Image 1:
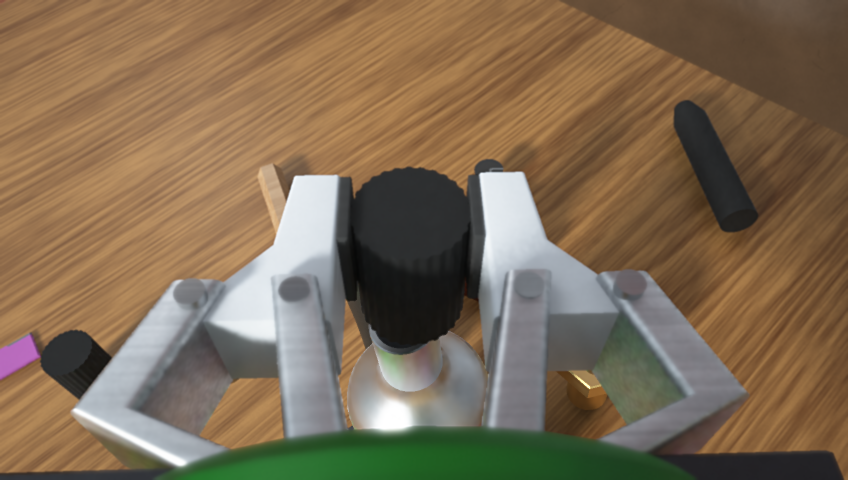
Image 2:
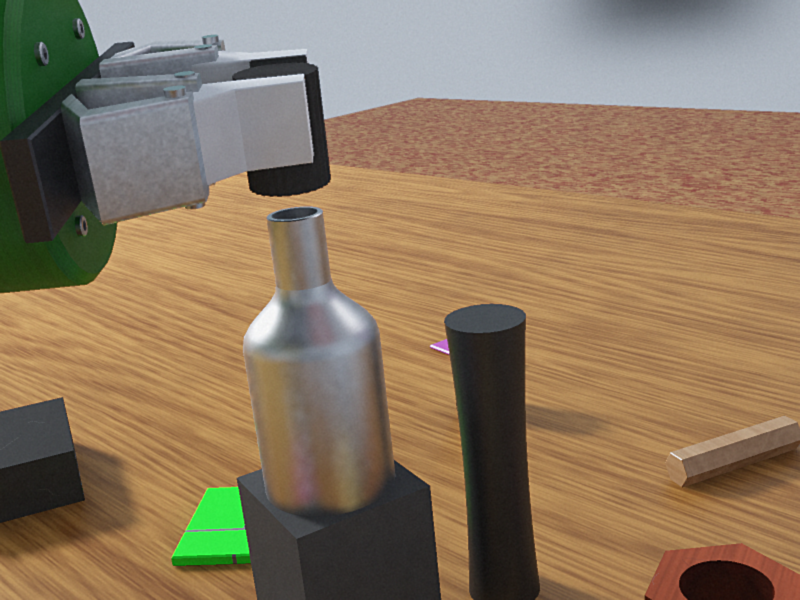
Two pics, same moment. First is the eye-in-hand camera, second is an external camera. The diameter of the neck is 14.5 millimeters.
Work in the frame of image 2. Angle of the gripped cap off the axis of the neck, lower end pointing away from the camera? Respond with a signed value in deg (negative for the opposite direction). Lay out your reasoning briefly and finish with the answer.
Lower end at (290, 183)
20 mm back along its center line: (279, 104)
If it were straight, that would be at (279, 102)
The difference has a component of 1.0 px toward the camera
At about 0.52 px/mm, that's 1.0 / 0.52 = 1.9 mm
Its back end leans asin(1.9 / 20) = 5° that way, so its lower end points away from the camera
Answer: 5
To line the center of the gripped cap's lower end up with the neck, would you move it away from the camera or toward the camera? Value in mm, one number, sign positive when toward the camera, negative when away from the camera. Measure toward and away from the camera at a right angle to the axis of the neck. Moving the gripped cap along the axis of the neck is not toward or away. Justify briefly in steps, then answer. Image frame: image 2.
Image 2: lower end at (290, 183), neck at (294, 213)
Image 1: lower end at (412, 300), neck at (402, 323)
Let g be the gap along the axis, d the offset away from image 2's camera, and s the offset to the right in image 2
s ≈ 0.0 mm
In image 2 it looks 7.5 mm out along the axis: 0.97 g + 0.23 d = 7.5
In image 1 it looks 2.9 mm across the axis (right is positive): -0.99 d + 0.11 s = 2.9
Solving: g = 8.4 mm, d = -2.9 mm
Answer: -2.9
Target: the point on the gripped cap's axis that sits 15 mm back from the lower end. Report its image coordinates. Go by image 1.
(411, 256)
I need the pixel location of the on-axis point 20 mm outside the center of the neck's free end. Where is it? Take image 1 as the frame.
(389, 269)
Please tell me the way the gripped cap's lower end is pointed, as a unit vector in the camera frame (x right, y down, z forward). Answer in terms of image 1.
[-0.01, 0.62, 0.79]
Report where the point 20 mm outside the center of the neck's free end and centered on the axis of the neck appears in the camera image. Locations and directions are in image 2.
(283, 135)
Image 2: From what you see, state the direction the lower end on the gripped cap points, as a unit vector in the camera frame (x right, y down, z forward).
[0.08, 0.91, 0.41]
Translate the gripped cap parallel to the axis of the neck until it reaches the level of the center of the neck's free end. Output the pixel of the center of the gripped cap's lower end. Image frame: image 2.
(294, 216)
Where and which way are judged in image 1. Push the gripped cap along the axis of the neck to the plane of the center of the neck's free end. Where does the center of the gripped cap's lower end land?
(416, 321)
